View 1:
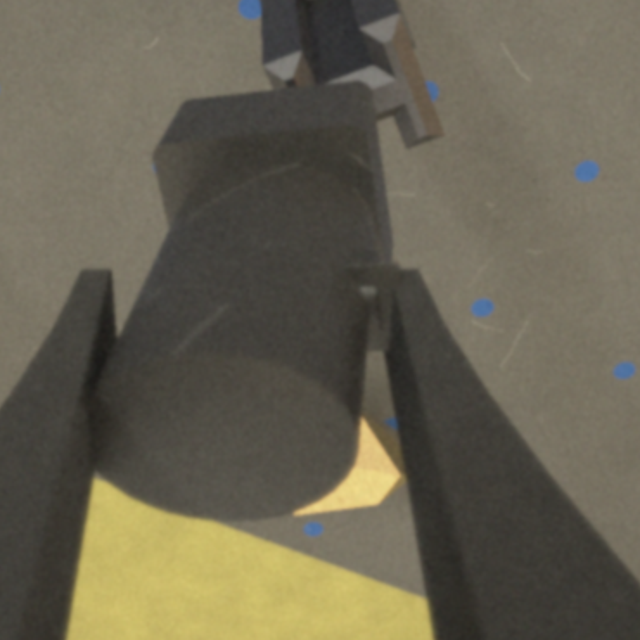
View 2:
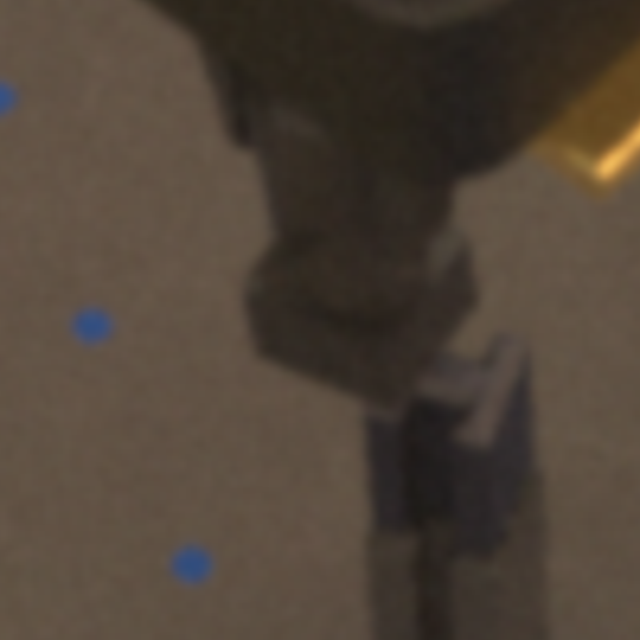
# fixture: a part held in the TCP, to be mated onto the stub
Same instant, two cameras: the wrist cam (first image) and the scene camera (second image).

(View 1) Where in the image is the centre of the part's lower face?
(287, 177)
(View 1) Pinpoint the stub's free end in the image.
(356, 108)
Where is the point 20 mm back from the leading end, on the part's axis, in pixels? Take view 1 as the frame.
(263, 267)
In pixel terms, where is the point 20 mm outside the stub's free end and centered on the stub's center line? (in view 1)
(375, 190)
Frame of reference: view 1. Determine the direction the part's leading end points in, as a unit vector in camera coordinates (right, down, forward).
[0.16, -0.40, 0.90]
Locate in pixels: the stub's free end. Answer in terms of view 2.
(446, 368)
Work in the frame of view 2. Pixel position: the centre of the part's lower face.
(367, 327)
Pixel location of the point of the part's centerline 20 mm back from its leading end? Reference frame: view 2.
(347, 223)
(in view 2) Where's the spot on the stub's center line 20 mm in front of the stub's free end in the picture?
(441, 283)
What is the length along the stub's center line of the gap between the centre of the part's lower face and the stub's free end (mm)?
7.5 mm
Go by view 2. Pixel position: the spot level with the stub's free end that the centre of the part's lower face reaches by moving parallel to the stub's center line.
(370, 359)
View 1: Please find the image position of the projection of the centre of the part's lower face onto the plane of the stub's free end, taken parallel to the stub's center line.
(285, 148)
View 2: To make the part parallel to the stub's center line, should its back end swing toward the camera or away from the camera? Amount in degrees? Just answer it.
toward, 8 degrees
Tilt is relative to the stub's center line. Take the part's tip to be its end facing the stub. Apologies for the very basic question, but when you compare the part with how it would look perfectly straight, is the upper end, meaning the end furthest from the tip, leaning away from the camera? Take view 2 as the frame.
Yes
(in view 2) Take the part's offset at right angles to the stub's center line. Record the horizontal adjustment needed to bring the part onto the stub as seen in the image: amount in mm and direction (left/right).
9.9 mm right
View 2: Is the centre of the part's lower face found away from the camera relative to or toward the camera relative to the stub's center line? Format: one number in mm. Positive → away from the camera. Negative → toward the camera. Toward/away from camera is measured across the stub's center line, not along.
2.3
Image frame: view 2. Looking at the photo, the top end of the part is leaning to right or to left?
left
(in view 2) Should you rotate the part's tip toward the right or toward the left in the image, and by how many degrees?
Toward the left, 4°
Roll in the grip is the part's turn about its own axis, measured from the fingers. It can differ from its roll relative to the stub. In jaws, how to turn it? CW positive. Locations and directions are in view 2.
+10°
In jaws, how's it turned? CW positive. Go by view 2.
-10°
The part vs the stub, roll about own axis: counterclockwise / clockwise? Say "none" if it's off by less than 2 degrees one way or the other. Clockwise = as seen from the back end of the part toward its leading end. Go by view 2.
clockwise
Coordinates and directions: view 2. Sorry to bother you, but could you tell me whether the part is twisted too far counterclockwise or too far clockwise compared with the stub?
Clockwise
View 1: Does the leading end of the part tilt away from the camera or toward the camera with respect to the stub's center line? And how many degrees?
away, 4 degrees
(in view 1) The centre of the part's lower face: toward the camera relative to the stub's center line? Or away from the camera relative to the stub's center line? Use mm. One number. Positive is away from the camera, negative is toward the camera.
4.0
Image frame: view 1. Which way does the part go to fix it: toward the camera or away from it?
Toward the camera, 4.0 mm.
